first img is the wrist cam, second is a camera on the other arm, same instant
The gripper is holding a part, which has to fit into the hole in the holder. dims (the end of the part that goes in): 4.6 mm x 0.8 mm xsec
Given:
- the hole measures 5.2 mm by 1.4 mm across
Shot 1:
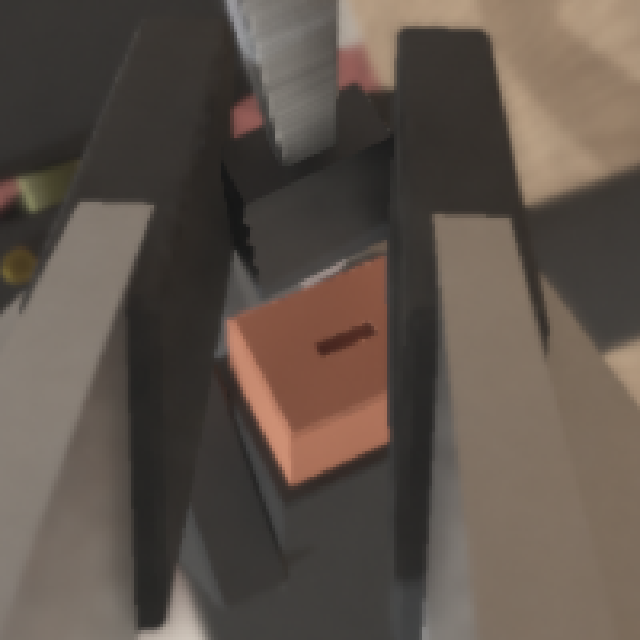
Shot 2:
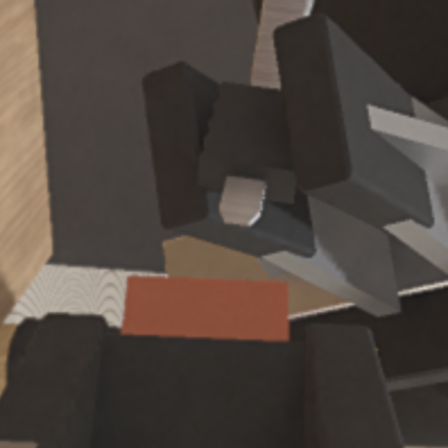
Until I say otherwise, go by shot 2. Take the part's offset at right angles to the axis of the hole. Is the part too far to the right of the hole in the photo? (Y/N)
Y
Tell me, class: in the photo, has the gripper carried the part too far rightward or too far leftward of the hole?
It has carried it too far rightward.
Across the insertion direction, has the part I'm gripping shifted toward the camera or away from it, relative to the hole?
It has shifted away from the camera.
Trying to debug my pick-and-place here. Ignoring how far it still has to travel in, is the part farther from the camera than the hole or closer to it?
Farther
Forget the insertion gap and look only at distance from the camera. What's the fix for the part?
Move it toward the camera.
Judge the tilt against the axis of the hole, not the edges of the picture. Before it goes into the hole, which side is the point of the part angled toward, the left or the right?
It's angled toward the left.
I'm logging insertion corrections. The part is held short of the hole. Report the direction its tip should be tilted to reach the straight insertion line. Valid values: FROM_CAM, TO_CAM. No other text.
FROM_CAM
